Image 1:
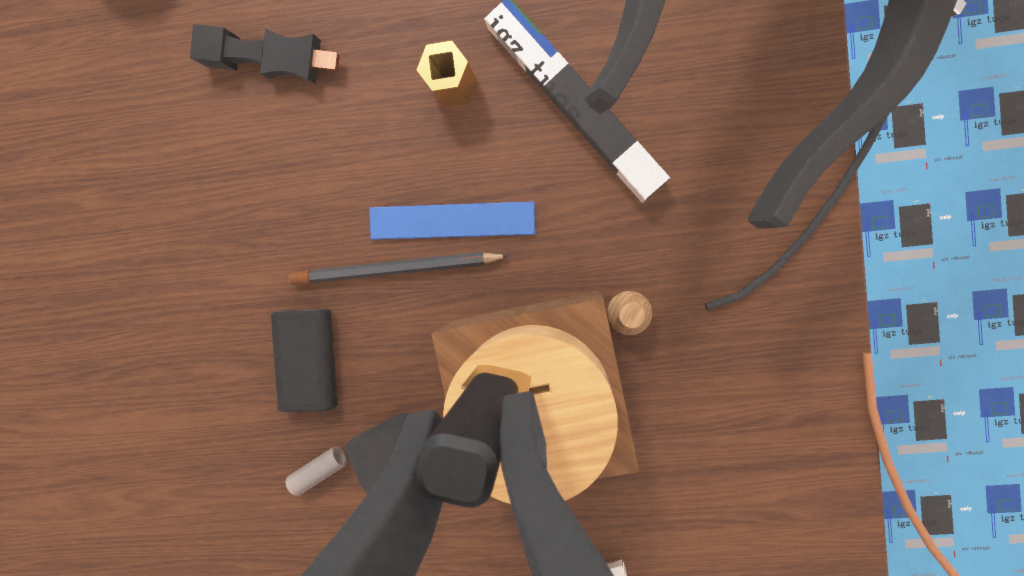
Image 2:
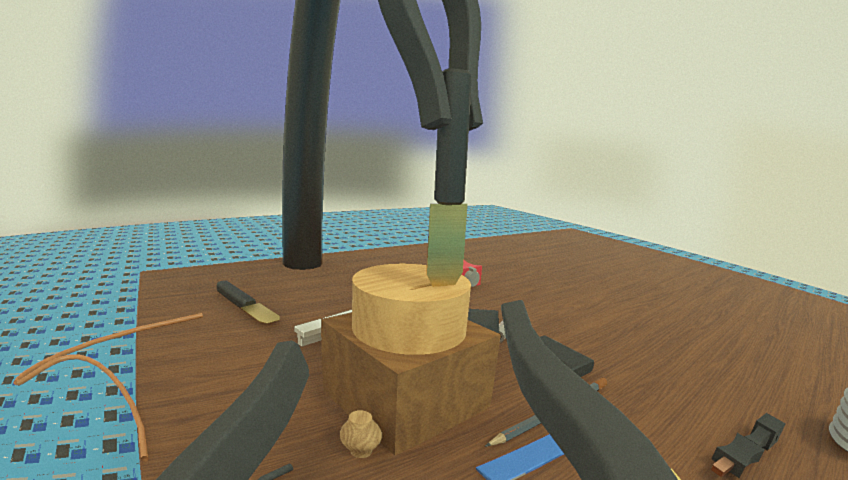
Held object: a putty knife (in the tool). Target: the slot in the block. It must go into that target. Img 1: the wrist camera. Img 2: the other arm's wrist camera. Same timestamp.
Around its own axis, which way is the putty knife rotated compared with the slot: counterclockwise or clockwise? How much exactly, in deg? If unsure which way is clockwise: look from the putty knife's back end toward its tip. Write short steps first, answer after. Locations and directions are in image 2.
Across its tip, its midline runs from [432, 286] to [454, 285]
Matched to the slot, that would run from [435, 288] to [452, 283]
So it's rolled about 24° clockwise
So: Clockwise, 24°

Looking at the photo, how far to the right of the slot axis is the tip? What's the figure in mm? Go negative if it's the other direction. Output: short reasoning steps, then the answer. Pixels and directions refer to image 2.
Tip at [443, 285], slot at [425, 285]
Gap along the axis ≈ 2.6 mm
Pushed straight in, it lands at [443, 289]
Its miss has a component of 18.3 px right
Scale that way ≈ 1.65 px/mm
Offset = 18.3 / 1.65 = 11.1 mm
So: 11.1

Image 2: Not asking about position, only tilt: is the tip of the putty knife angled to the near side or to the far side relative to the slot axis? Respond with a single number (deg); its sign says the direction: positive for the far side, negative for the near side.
2

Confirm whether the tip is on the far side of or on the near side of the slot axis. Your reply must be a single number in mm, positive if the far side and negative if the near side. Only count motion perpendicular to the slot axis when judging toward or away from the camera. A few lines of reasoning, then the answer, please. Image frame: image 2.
Image 2: tip at [443, 285], slot at [425, 285]
Image 1: tip at [506, 369], slot at [521, 393]
Let g be the gap along the axis, d the offset away from image 2's camera, and s the offset to the right in image 2
s ≈ 11.1 mm
In image 2 it looks 0.4 mm out along the axis: 0.95 g + 0.32 d - 0.01 s = 0.4
In image 1 it looks -7.4 mm out along the axis: 0.25 g + 0.95 d - 0.2 s = -7.4
Solving: g = 2.6 mm, d = -6.1 mm
So: -6.1

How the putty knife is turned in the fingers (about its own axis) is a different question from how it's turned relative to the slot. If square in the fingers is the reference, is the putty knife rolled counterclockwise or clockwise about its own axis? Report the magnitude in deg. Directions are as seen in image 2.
Clockwise, 24°
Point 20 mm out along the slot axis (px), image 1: [516, 405]
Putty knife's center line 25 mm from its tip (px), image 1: [500, 380]
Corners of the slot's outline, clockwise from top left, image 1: [492, 395], [548, 384], [550, 391], [494, 402]
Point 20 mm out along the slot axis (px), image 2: [427, 253]
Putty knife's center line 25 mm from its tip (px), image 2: [446, 245]
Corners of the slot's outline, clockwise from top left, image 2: [408, 288], [438, 281], [441, 282], [411, 289]
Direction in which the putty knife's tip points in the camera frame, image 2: [-0.05, 0.97, 0.26]
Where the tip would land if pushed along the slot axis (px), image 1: [506, 367]

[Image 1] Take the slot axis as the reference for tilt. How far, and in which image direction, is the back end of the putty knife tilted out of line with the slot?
2° to the right

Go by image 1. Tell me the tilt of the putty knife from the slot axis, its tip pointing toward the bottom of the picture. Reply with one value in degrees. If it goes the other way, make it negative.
1
